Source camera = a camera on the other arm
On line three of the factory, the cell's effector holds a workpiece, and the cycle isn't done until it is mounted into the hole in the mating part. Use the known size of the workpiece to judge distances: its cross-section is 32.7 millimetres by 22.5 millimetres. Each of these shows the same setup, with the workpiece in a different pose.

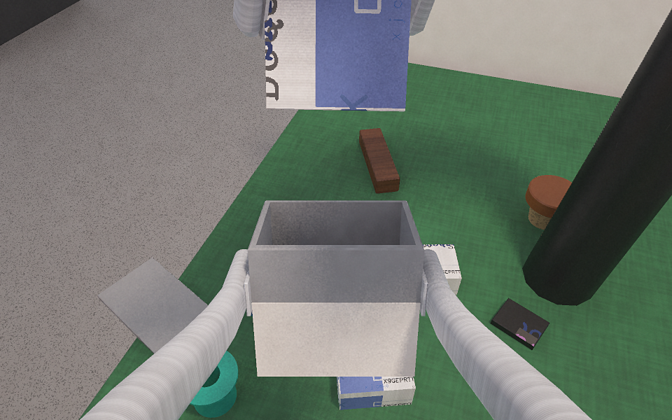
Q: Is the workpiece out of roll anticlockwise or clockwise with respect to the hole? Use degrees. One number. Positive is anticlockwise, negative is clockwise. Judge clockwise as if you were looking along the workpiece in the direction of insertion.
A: -0.8
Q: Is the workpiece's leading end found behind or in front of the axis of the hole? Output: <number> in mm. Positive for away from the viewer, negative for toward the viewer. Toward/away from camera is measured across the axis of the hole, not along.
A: +18
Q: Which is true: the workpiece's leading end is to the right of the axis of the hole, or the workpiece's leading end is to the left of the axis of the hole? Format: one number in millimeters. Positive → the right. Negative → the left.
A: 0
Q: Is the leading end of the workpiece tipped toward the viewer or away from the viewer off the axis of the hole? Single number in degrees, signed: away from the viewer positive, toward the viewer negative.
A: -6.8
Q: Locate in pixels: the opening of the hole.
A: (335, 221)

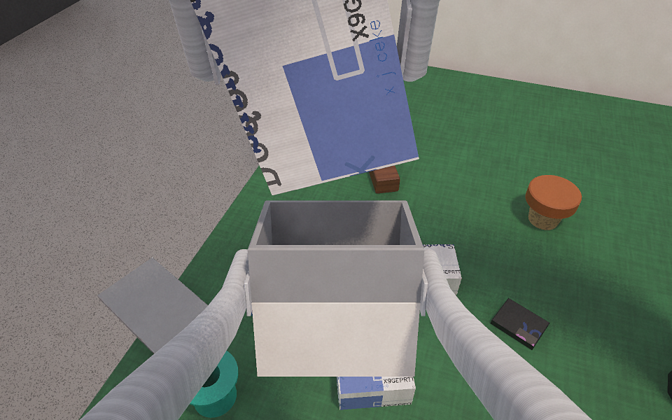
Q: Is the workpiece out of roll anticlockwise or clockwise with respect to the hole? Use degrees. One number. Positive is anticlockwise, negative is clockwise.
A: 0.0
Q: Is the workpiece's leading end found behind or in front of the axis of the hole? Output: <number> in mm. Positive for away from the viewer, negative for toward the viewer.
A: +2
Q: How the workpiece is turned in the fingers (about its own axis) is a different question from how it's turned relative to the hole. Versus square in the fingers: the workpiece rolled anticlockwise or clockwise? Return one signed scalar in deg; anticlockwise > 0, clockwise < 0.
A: +1.7
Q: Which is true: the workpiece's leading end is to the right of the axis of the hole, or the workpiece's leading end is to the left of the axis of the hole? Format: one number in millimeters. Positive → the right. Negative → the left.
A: +1
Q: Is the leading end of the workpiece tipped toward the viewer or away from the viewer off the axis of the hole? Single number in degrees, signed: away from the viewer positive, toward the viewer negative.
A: +13.0
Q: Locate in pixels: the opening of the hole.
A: (335, 221)

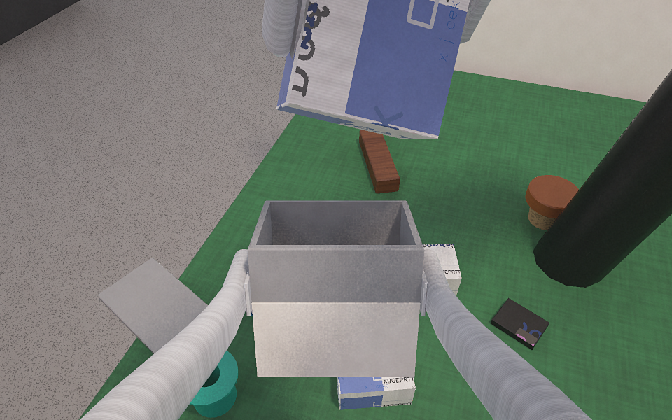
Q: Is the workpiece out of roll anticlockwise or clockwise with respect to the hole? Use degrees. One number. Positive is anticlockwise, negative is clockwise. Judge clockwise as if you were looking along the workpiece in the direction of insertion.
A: +11.8
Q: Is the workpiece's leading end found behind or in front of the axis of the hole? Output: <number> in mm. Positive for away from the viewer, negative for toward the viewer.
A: +2
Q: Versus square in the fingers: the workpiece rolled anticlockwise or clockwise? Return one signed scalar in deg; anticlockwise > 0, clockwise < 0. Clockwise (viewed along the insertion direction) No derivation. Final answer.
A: -7.8
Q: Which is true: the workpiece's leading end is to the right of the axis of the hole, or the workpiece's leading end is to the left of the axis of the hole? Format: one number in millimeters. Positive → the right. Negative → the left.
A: +4
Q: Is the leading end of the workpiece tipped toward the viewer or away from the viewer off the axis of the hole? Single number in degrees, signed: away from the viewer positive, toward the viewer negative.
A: -17.4
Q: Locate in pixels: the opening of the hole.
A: (335, 221)

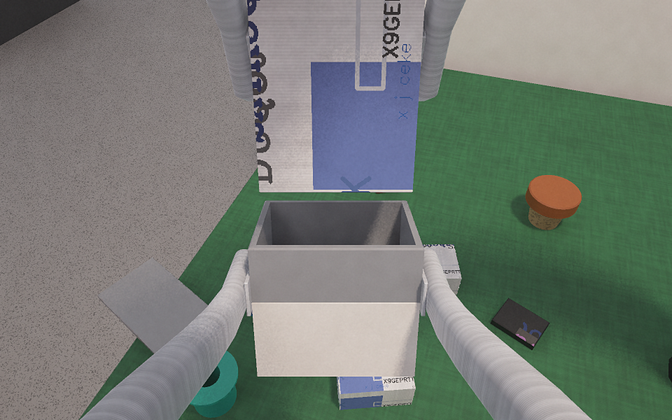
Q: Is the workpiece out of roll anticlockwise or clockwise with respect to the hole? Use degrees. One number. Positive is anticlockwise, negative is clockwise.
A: 0.0
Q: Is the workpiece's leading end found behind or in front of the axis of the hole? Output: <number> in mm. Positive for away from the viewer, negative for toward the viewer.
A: 0
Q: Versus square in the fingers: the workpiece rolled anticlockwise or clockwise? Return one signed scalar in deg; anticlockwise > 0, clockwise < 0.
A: 0.0
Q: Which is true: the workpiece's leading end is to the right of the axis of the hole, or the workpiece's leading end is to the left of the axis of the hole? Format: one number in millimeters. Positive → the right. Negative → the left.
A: 0
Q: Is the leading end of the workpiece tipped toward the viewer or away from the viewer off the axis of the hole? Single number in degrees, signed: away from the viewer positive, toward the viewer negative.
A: 0.0
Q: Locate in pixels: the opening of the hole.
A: (335, 221)

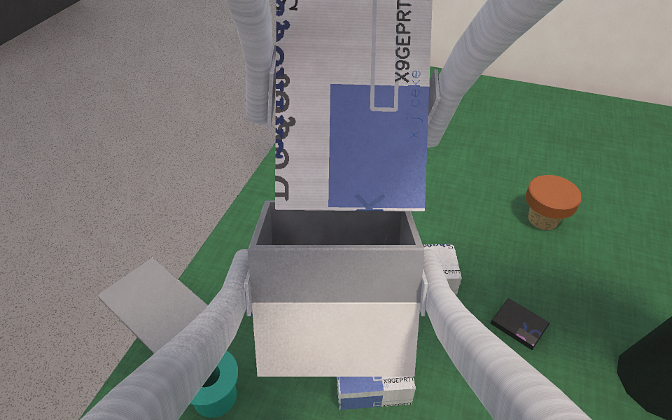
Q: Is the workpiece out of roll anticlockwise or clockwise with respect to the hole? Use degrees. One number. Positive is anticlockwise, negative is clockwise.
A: +3.5
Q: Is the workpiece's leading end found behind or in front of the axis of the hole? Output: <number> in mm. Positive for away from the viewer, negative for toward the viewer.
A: 0
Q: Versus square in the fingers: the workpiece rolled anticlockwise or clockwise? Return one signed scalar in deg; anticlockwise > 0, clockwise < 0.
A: -1.5
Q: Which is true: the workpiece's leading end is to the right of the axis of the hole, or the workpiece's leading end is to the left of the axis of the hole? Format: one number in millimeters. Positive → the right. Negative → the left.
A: +2
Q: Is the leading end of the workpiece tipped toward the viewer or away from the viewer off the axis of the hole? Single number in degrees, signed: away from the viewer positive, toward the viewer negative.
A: -17.1
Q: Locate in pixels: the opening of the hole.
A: (335, 221)

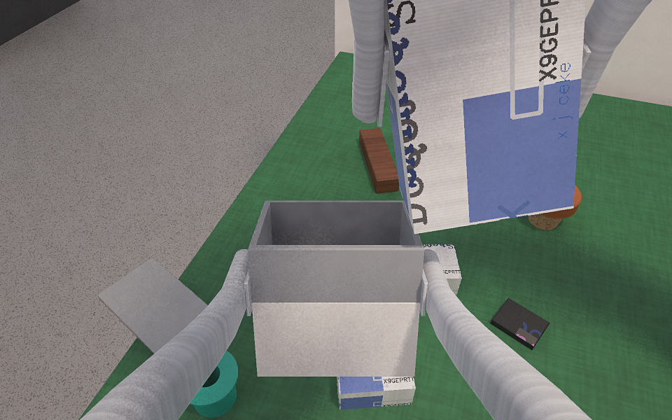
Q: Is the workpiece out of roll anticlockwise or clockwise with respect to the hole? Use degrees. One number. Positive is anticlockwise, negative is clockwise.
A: +1.0
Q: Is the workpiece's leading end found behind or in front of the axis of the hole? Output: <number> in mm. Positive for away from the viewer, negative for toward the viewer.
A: -1
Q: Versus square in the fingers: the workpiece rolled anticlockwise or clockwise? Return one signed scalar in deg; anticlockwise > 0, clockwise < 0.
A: +0.5
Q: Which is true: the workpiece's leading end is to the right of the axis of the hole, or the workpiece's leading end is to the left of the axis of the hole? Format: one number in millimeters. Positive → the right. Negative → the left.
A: +33
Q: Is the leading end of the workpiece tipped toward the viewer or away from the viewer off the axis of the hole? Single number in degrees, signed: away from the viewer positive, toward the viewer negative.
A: +7.0
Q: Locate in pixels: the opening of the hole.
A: (335, 221)

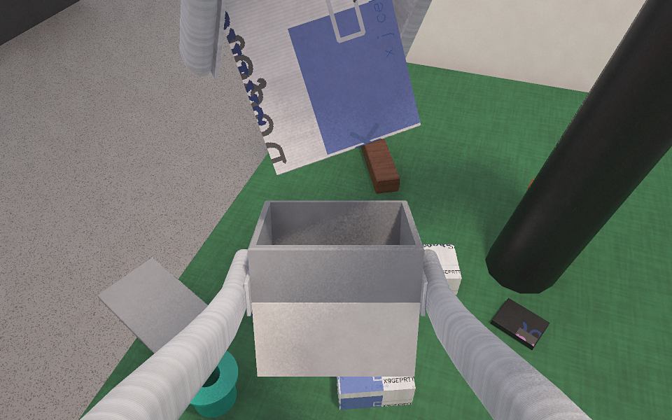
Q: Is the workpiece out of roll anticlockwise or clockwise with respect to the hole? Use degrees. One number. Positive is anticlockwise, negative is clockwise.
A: +11.2
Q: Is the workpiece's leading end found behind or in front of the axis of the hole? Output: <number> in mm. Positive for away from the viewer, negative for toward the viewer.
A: +3
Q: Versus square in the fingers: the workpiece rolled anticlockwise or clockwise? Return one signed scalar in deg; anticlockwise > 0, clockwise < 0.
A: -18.6
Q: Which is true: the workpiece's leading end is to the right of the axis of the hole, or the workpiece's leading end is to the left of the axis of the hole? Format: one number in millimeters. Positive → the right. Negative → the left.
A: +1
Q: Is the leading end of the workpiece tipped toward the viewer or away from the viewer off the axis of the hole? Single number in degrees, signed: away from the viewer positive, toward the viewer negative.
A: +0.6
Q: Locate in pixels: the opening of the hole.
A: (335, 221)
